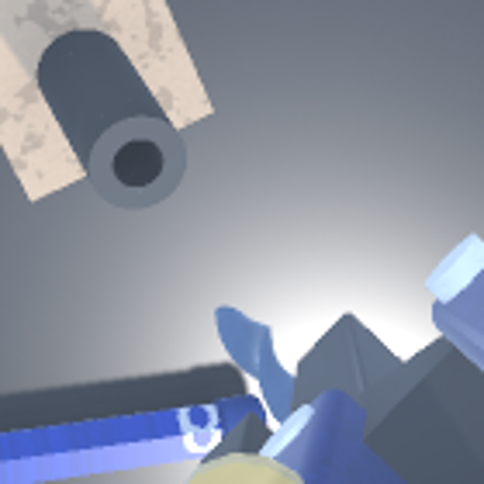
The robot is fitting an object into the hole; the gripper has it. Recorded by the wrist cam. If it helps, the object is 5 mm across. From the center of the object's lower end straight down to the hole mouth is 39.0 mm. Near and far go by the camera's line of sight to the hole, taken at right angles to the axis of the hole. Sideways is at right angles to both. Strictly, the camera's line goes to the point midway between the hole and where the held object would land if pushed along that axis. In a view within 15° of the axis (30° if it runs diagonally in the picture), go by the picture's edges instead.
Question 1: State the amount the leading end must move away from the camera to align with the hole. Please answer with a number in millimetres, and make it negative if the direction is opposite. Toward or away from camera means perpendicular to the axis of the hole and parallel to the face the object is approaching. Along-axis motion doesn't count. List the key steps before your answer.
Leading end at (234, 320), hole at (138, 163)
Gap along the axis ≈ 39.0 mm
Pushed straight in, it lands at (138, 164)
Its miss has a component of 0.7 px farther from the camera
Scale that way ≈ 7.66 px/mm
Offset = 0.7 / 7.66 = 0.1 mm
Answer: -0.1
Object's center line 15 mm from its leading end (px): (286, 389)
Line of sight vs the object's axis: 33°
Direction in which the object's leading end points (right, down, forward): [-0.39, -0.45, 0.80]
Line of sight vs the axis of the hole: 28°
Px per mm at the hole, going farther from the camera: 7.7
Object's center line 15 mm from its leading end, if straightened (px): (279, 393)
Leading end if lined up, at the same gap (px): (233, 319)
